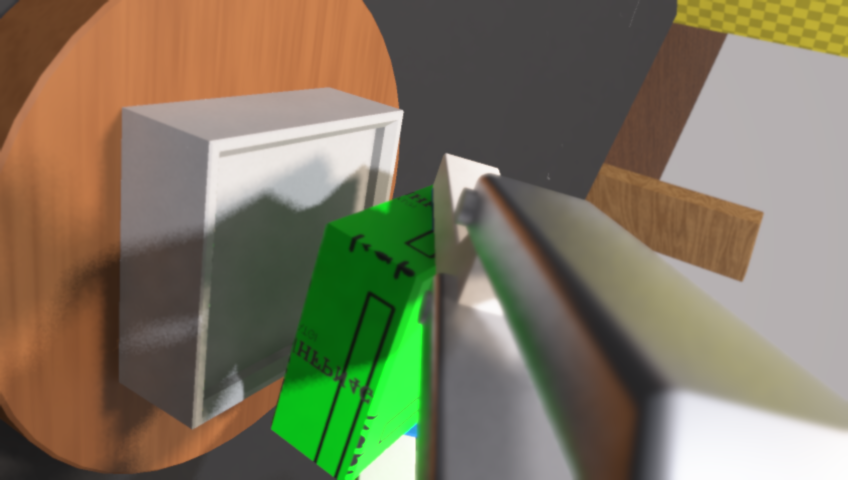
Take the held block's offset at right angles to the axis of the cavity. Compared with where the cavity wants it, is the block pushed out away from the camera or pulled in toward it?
Pushed out
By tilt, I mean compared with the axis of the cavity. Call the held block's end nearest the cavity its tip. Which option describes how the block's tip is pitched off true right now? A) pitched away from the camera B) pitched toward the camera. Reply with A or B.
B
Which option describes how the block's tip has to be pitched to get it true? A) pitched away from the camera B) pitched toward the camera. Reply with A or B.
A
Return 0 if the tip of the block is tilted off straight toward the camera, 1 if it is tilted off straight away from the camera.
0
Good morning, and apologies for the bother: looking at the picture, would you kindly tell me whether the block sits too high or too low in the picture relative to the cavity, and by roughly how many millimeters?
Too low, by 1.6 mm
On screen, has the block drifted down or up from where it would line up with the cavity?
Down
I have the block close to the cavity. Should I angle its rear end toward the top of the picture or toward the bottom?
Top
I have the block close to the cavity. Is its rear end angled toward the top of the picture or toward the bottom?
Bottom
